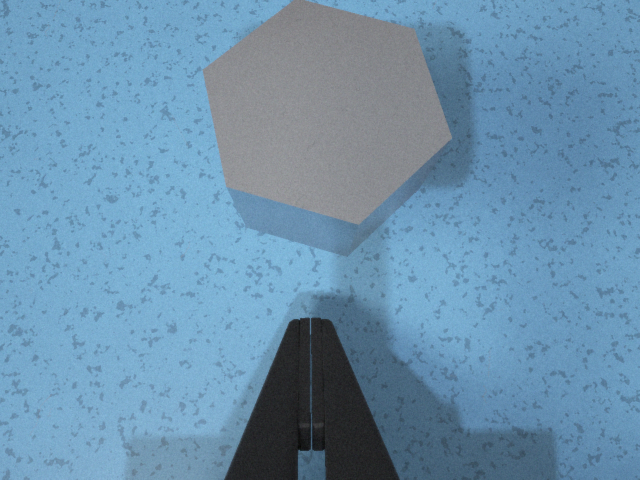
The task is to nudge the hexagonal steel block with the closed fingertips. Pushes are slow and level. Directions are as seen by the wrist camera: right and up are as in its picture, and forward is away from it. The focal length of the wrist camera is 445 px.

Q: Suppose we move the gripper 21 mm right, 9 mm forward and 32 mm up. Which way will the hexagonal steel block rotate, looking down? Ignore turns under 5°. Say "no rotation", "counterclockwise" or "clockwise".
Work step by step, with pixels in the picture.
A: The push goes from (310, 329) to (391, 198).
In the picture, it goes mostly up.
The center of mass is at (323, 136). Projected to the push's height, it's at (323, 142).
The push's line passes right of the center of mass.
Pushing up, right of the center of mass, turns it counterclockwise.
Answer: counterclockwise

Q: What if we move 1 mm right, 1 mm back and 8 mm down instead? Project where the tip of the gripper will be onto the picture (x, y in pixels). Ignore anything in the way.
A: (314, 363)
